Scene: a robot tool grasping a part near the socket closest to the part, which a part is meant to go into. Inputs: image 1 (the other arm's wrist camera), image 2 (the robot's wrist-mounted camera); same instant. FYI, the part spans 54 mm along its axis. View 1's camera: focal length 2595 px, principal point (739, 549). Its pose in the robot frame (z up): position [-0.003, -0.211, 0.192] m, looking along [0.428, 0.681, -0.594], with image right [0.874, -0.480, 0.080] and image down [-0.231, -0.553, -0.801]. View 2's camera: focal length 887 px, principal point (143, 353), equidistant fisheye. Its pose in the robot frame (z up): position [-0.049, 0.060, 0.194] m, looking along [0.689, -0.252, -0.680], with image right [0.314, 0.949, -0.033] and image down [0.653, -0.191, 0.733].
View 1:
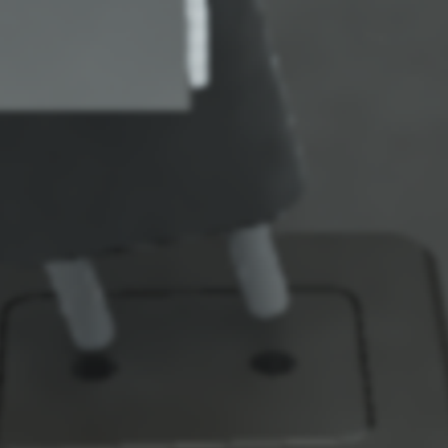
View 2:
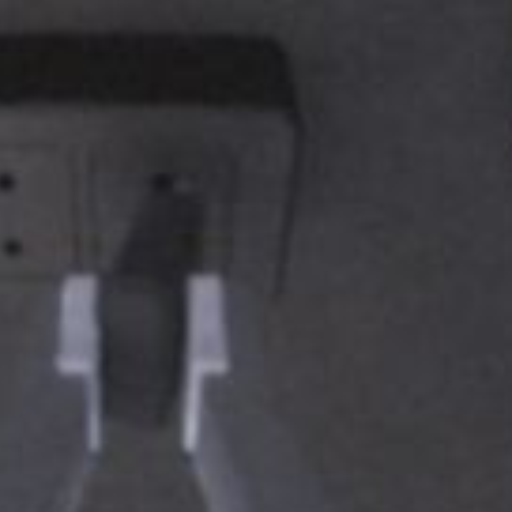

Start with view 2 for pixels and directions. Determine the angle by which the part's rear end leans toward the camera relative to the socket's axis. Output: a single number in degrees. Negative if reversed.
11.5
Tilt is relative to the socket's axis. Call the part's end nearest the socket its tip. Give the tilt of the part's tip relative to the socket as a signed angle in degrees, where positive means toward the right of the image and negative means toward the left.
+9.7°
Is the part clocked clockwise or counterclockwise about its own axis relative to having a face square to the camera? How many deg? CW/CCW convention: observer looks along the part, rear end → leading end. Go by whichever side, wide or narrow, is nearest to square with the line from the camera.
15.0° counterclockwise
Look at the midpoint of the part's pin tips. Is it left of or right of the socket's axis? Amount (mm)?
5 mm right
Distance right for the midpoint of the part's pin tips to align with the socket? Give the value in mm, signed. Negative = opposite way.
-5
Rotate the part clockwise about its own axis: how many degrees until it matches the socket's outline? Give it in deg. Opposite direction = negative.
0.0
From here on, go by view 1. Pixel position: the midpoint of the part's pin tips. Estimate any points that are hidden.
(182, 322)
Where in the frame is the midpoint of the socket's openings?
(184, 366)
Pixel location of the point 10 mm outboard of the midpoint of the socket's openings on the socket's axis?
(179, 286)
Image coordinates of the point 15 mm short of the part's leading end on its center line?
(148, 218)
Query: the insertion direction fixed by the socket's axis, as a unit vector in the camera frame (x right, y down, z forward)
[-0.08, 0.80, 0.59]
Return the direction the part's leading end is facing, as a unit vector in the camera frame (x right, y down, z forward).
[0.08, 0.66, 0.74]
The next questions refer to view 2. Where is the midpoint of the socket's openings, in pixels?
(162, 218)
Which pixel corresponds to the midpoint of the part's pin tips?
(184, 225)
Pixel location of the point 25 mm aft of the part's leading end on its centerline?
(163, 281)
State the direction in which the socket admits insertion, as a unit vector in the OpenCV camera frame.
[0.03, -0.73, 0.68]
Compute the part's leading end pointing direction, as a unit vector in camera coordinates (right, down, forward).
[0.20, -0.57, 0.80]
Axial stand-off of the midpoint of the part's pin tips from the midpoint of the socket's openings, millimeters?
2 mm
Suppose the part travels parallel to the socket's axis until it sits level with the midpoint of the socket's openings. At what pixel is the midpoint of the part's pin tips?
(184, 219)
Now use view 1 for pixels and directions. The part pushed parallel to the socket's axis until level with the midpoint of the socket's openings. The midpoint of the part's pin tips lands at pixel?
(183, 341)
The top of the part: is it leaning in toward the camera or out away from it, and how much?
In toward the camera, 9.8 degrees
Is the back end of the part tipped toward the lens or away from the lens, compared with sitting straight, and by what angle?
Toward the lens, 9.8°
